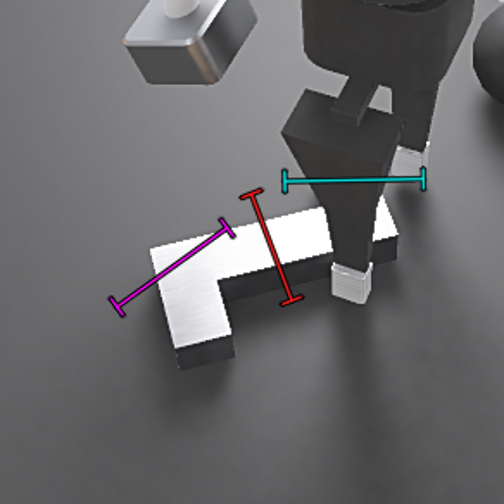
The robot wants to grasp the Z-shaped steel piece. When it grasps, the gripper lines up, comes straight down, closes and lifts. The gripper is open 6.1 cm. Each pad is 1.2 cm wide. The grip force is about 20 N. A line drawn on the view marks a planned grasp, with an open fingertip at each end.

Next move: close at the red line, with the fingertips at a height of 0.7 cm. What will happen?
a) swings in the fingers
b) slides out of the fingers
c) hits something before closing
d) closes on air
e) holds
e
